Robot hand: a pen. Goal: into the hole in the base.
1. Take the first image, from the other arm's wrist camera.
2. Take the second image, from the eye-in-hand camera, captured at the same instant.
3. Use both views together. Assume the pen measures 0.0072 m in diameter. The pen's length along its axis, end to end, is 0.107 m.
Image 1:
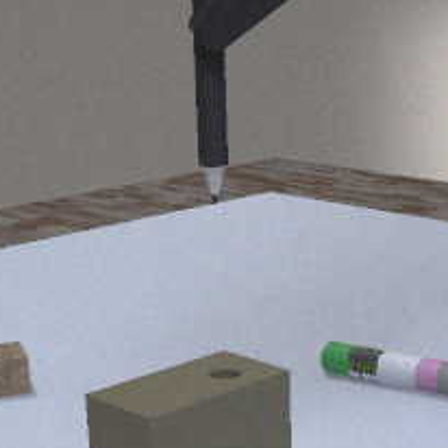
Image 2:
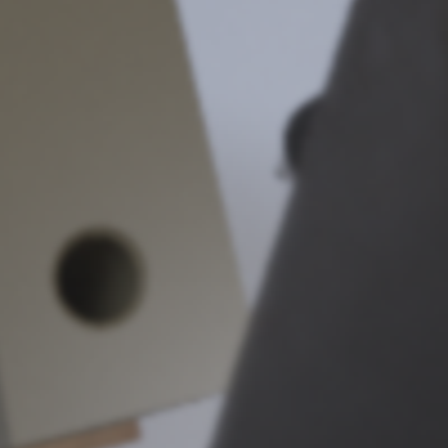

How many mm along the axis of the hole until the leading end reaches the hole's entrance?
43.9 mm
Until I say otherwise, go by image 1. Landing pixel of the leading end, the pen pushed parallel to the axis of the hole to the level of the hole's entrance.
[221, 372]
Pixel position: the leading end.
[215, 203]
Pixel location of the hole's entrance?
[225, 372]
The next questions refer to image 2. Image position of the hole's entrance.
[100, 277]
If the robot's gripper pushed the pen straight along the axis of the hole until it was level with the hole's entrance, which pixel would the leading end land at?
[106, 267]
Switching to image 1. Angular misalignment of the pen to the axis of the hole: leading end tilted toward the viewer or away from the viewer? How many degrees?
Away, 1°
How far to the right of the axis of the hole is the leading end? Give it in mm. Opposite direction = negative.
-1.1
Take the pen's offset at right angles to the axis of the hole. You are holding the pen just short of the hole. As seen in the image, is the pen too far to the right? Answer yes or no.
No
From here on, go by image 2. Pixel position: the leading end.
[279, 174]
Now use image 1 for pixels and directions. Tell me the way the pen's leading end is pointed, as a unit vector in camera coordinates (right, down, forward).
[0.03, 0.92, 0.40]
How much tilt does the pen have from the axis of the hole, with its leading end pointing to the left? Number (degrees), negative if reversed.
0
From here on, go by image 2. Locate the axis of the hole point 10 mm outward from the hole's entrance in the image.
[133, 260]
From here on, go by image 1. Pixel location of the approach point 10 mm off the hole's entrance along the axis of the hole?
[224, 335]
